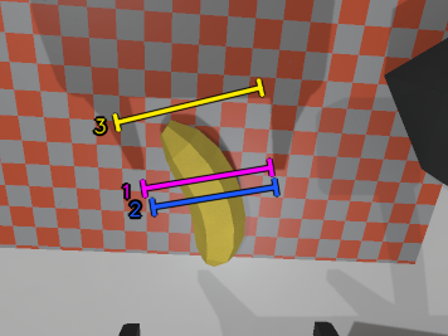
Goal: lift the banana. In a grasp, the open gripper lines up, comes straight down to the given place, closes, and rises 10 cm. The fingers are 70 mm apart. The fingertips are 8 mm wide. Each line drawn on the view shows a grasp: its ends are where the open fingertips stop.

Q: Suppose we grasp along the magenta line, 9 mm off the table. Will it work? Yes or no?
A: Yes
